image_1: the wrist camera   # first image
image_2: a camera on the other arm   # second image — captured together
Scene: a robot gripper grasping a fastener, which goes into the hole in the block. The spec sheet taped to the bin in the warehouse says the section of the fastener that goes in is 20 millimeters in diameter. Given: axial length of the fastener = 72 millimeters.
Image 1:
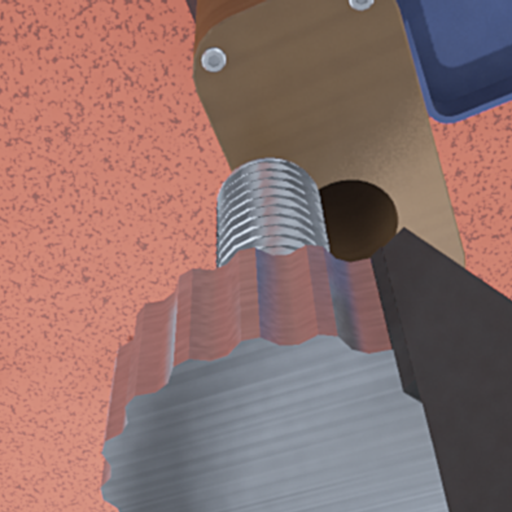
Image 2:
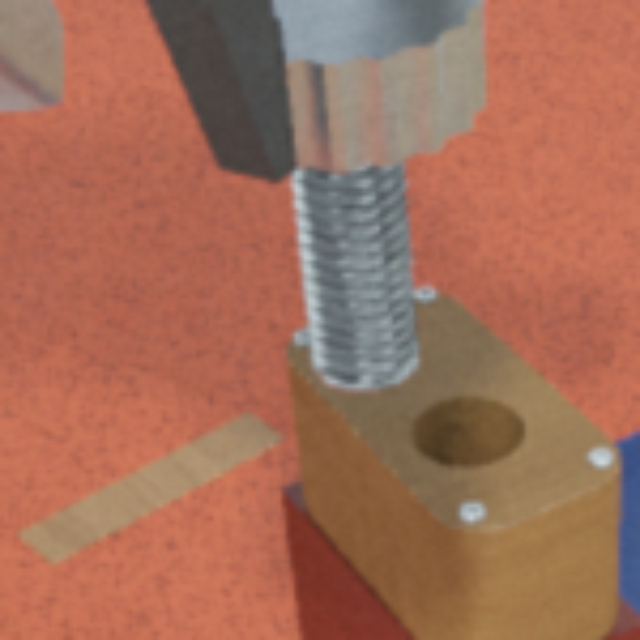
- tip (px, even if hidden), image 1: (267, 203)
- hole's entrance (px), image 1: (346, 226)
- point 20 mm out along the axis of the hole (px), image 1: (357, 281)
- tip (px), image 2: (365, 362)
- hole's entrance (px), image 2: (467, 431)
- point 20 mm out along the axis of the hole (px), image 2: (463, 343)
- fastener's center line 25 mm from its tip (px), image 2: (355, 247)
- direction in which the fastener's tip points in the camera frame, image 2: [-0.01, 0.76, 0.65]
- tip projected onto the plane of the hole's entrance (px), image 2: (369, 406)
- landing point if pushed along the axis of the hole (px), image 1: (265, 177)
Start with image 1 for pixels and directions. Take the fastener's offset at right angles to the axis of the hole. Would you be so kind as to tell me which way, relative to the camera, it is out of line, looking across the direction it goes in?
Toward the camera
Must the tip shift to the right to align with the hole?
yes
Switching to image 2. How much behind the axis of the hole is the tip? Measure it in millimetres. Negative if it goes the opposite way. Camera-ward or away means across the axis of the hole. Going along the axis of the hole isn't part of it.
9
